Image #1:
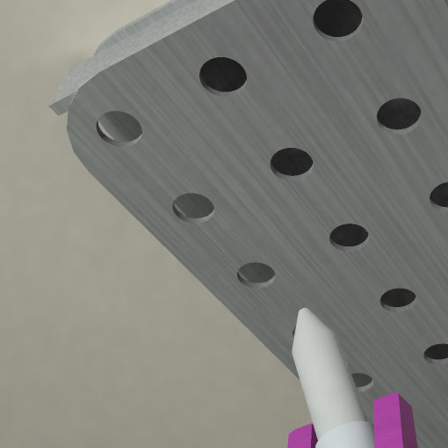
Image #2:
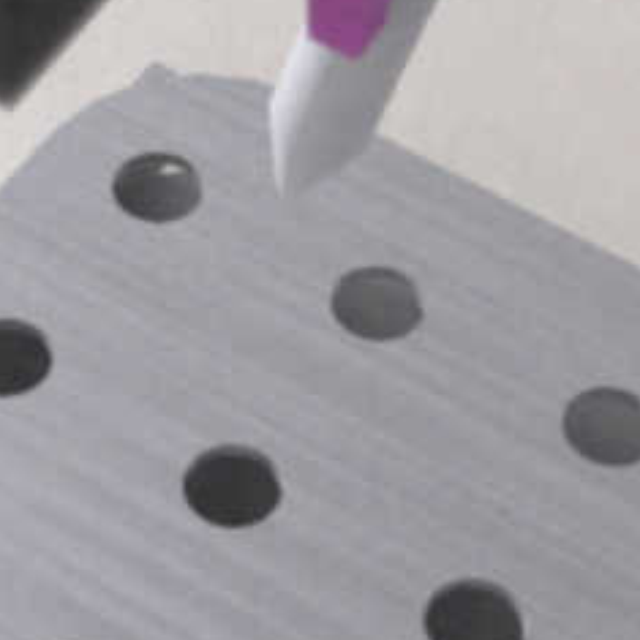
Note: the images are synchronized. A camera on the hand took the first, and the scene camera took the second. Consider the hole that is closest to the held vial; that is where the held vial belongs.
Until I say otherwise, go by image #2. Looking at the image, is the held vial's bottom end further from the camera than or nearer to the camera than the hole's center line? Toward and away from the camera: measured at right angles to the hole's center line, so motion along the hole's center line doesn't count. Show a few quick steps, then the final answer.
Image #2: tip at (289, 188), hole at (232, 485)
Image #1: tip at (304, 311), hole at (291, 164)
Let g be the gap along the axis, d the offset away from image #2's camera, and s the offset to the right in image #2
s ≈ 3.1 mm
In image #2 it looks 24.1 mm out along the axis: 0.55 g + 0.83 d - 0.01 s = 24.1
In image #1 it looks 26.1 mm out along the axis: 0.65 g - 0.68 d + 0.34 s = 26.1
Solving: g = 40.7 mm, d = 2.1 mm
Final answer: further
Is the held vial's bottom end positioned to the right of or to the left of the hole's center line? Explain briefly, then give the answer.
Tip at (289, 188), hole at (232, 485)
Gap along the axis ≈ 40.7 mm
Pushed straight in, it lands at (266, 471)
Its miss has a component of 32.6 px to the right
Scale that way ≈ 10.54 px/mm
Offset = 32.6 / 10.54 = 3.1 mm
Final answer: right
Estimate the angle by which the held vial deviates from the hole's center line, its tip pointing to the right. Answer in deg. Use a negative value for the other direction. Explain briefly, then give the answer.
Tip at (289, 188)
10 mm back along its center line: (330, 97)
If it were straight, that would be at (296, 102)
The difference has a component of 34.0 px to the right
At about 13.02 px/mm, that's 34.0 / 13.02 = 2.6 mm
Its tail end leans asin(2.6 / 10) = 15° that way, so its tip points to the left
Final answer: -15
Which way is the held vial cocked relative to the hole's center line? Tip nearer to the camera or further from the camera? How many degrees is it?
7° nearer
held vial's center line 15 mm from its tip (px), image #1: (327, 383)
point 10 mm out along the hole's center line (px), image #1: (290, 195)
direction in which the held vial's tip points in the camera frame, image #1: [-0.30, -0.62, 0.73]
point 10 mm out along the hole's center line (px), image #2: (236, 425)
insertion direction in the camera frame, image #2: [-0.06, 0.55, 0.84]
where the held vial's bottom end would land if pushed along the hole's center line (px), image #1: (308, 164)
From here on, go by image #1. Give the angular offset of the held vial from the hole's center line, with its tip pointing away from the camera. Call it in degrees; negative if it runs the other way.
-1
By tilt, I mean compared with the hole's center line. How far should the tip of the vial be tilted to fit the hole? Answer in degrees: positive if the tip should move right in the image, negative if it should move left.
+16°
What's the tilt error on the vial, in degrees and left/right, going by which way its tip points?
16° left
